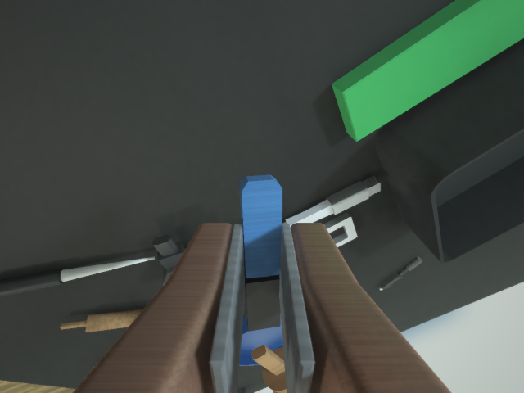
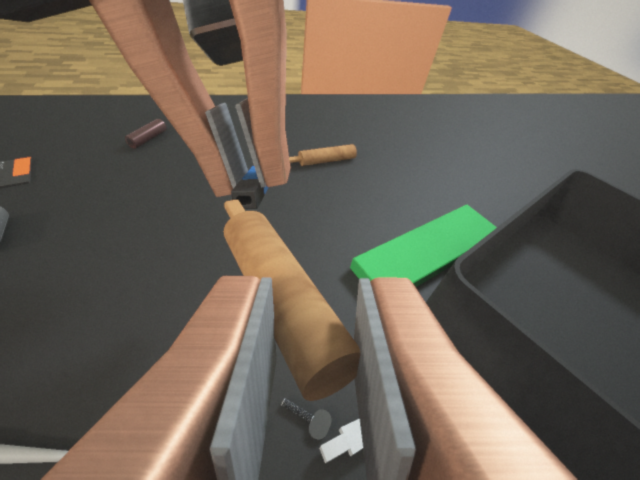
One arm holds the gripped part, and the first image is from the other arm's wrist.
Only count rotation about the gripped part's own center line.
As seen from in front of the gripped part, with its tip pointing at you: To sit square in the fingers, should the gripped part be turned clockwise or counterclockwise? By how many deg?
Clockwise, 3°
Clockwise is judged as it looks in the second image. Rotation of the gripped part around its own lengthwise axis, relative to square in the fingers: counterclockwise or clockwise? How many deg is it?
Clockwise, 3°
